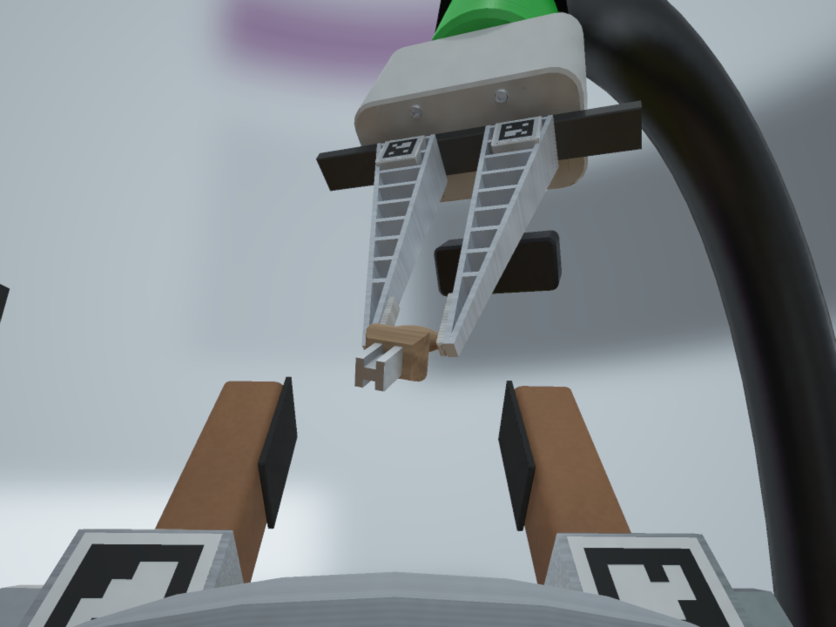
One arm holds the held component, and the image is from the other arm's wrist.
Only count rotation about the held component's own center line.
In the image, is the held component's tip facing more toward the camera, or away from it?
Toward
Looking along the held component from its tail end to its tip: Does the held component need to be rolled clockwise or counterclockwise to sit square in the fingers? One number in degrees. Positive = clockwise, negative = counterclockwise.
11
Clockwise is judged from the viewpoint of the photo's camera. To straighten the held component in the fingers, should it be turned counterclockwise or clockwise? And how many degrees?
Counterclockwise, 11°
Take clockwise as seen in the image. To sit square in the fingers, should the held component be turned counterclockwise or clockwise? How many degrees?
Counterclockwise, 11°
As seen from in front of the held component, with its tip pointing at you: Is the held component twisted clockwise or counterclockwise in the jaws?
Clockwise
